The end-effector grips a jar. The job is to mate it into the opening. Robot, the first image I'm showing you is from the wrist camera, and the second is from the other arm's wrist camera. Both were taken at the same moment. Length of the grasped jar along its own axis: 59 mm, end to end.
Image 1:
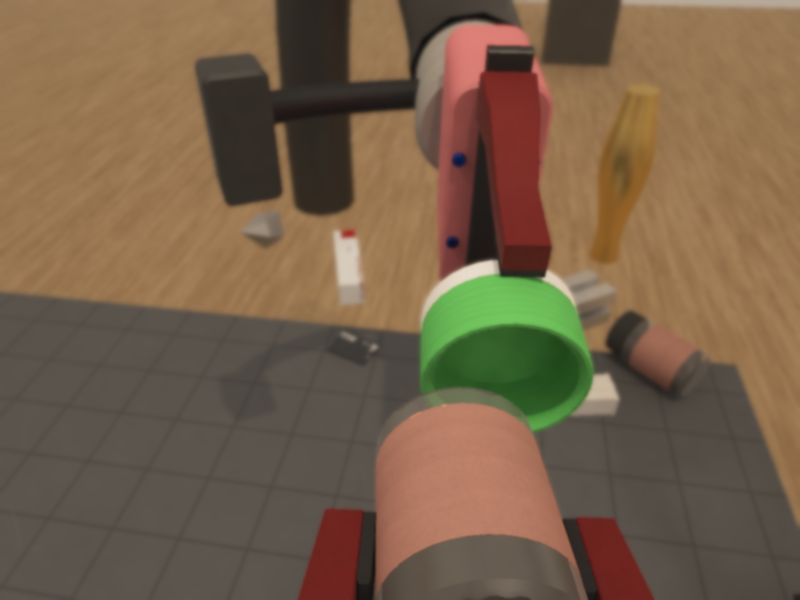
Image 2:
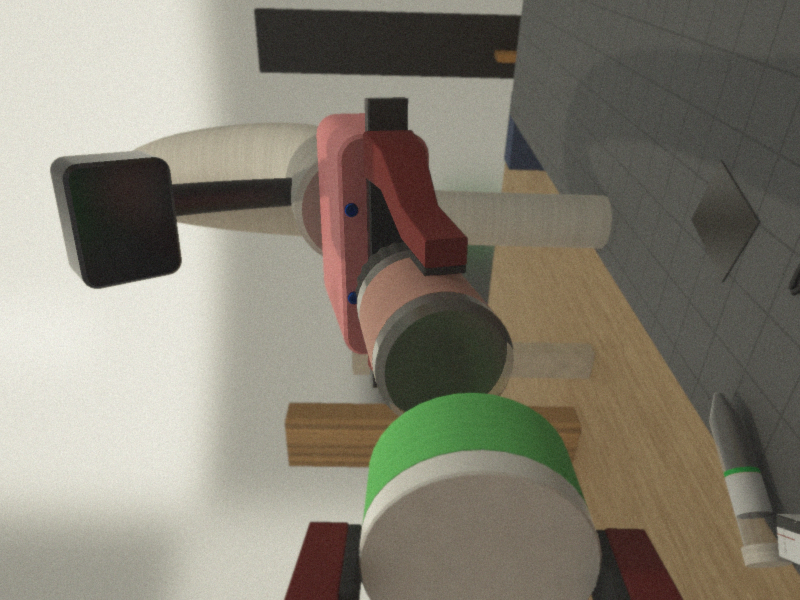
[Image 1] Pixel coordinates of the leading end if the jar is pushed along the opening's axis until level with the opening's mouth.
(450, 372)
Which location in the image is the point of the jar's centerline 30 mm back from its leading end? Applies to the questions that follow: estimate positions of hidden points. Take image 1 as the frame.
(472, 563)
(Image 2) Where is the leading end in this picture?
(447, 369)
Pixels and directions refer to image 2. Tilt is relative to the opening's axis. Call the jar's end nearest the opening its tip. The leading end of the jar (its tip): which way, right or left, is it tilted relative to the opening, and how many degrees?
Right, 11°
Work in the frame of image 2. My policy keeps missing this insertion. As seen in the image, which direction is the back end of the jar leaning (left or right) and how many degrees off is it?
Left, 11 degrees
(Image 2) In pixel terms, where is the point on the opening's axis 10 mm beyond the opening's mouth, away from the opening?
(465, 447)
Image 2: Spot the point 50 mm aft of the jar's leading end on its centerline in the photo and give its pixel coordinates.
(409, 298)
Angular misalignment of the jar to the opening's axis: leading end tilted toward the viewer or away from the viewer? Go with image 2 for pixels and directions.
toward
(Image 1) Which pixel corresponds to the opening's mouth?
(506, 385)
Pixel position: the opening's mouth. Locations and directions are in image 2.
(468, 477)
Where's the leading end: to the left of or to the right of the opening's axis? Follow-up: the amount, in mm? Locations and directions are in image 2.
left, 2 mm
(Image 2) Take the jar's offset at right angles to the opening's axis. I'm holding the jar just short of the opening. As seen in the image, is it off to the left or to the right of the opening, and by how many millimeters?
To the left, 2 mm
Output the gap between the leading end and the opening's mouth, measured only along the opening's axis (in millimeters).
21 mm
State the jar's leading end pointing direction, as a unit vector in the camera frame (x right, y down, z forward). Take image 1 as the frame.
[-0.03, -0.49, 0.87]
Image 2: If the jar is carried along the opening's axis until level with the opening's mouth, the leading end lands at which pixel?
(452, 422)
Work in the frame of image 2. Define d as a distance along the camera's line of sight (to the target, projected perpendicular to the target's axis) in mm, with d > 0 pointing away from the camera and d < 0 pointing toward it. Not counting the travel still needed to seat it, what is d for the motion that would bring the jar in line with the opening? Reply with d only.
14
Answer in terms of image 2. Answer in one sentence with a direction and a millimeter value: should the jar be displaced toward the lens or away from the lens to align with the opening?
It should be displaced 14 mm away from the lens.
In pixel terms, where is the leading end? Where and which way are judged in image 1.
(453, 443)
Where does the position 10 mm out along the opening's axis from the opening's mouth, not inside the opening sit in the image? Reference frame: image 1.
(510, 417)
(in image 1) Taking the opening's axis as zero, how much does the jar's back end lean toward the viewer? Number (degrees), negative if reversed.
+10
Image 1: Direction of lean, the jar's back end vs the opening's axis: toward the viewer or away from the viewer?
toward
